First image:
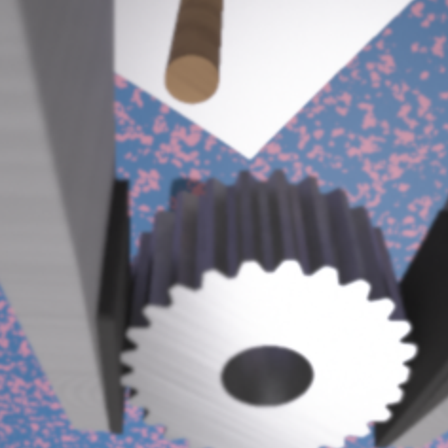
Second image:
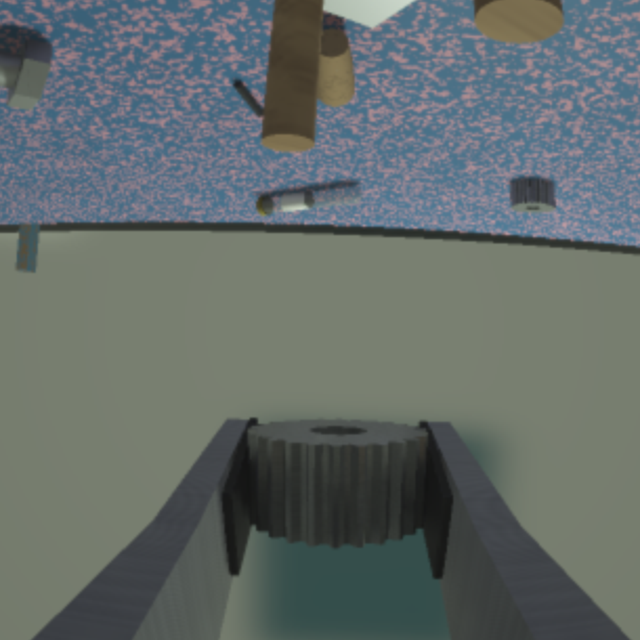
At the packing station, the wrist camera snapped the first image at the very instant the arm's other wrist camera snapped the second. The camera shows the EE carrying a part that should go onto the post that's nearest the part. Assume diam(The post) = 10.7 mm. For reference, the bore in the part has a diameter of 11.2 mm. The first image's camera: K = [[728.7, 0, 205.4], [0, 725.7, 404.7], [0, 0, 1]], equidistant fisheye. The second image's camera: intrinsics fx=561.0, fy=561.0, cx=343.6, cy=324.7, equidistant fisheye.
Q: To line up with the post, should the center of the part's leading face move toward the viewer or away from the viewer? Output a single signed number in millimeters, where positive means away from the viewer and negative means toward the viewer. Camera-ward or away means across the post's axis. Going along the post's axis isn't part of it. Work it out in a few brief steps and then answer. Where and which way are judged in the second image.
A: The second image: leading end at [338, 430], post at [287, 143]
The first image: leading end at [261, 278], post at [191, 80]
Let g be the gap along the axis, d the offset away from the second image's camera, and s the offset to the right in the second image
s ≈ 12.4 mm
In the second image it looks 52.5 mm out along the axis: 0.94 g + 0.33 d - 0.02 s = 52.5
In the first image it looks 24.9 mm out along the axis: 0.44 g + 0.9 d + 0.01 s = 24.9
Solving: g = 56.1 mm, d = 0.1 mm
Final answer: -0.1
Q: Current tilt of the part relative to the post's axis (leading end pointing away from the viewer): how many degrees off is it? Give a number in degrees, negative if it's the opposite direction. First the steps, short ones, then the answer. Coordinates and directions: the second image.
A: Leading end at [338, 430]
10 mm back along its center line: [337, 480]
If it were straight, that would be at [336, 480]
The difference has a component of 0.3 px toward the viewer
At about 1.31 px/mm, that's 0.3 / 1.31 = 0.2 mm
Its back end leans asin(0.2 / 10) = 1° that way, so its leading end points away from the viewer
Final answer: 1
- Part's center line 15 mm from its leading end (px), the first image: [267, 360]
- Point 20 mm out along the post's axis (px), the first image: [185, 130]
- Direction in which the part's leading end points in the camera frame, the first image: [0.01, -0.77, 0.64]
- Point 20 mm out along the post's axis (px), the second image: [281, 241]
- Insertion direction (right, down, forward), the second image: [0.04, -1.00, 0.02]
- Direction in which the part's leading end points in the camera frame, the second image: [0.02, -1.00, 0.04]
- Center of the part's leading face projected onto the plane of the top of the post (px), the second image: [349, 147]
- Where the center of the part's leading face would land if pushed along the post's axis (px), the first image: [255, 91]
